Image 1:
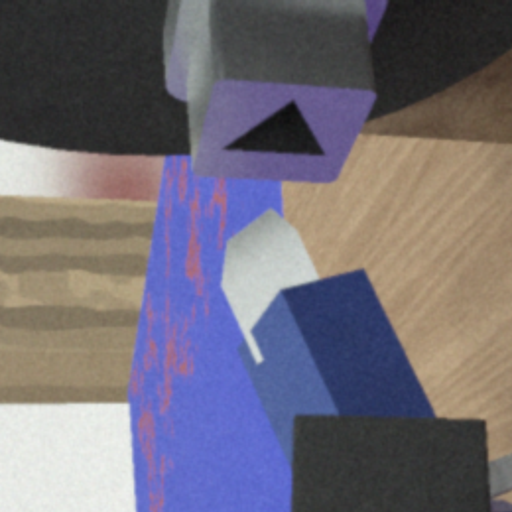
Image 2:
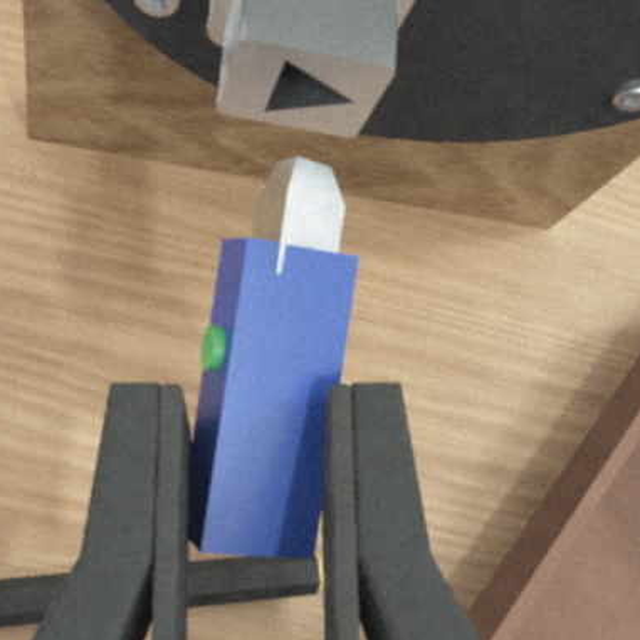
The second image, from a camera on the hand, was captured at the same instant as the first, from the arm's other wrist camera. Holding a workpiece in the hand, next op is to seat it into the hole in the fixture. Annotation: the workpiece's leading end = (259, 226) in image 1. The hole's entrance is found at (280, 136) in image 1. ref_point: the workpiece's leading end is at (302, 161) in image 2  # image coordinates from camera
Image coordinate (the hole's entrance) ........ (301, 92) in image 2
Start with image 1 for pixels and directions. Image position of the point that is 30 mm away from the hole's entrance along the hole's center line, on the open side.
(308, 439)

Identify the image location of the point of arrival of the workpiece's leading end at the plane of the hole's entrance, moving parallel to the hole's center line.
(251, 133)

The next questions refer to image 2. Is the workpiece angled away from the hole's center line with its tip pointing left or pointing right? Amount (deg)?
Right, 4 deg

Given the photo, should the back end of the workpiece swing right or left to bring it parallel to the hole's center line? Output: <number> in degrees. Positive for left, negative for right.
-4

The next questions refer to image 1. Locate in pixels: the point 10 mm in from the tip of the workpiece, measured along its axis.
(304, 322)

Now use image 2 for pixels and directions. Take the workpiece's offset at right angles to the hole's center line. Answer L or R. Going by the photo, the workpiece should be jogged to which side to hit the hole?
L

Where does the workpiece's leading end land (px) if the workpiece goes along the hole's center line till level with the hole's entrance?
(308, 78)

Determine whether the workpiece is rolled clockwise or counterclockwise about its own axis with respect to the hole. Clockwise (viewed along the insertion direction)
Clockwise

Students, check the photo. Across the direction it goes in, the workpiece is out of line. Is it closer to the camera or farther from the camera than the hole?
Closer

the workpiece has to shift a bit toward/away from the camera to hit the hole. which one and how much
away, 2.7 mm

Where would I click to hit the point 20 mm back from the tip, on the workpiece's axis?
(273, 356)

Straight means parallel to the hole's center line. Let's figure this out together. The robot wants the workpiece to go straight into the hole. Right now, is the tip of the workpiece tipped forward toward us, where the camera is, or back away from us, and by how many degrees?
Forward toward us, 19 degrees.

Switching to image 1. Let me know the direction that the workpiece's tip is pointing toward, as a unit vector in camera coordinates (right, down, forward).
[-0.42, -0.90, 0.13]
